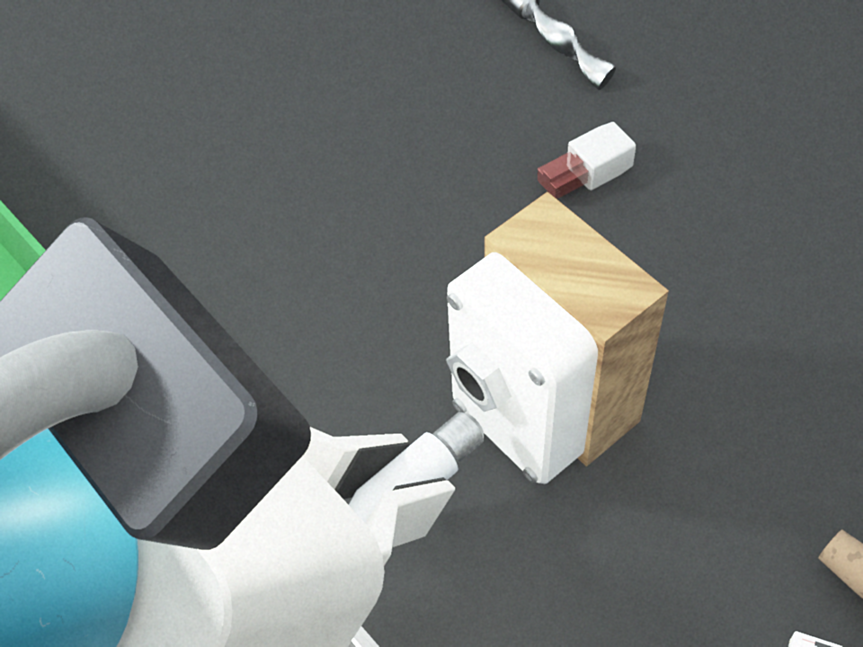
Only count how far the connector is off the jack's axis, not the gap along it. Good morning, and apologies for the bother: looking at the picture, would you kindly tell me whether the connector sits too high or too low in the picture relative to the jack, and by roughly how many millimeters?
Too low, by 10 mm

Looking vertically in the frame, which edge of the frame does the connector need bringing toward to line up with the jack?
The top edge

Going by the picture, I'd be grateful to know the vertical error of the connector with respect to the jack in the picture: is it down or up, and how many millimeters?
Down, 10 mm

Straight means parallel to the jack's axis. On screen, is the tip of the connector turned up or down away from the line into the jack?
up

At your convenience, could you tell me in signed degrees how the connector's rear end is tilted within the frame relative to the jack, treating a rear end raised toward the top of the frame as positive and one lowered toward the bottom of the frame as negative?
-2°

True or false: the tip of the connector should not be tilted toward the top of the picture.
True

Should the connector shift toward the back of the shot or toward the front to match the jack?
Toward the front

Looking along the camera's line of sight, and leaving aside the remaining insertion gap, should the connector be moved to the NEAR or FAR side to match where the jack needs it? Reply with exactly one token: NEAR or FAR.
NEAR

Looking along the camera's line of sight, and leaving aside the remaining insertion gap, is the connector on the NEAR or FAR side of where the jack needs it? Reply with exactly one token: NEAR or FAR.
FAR
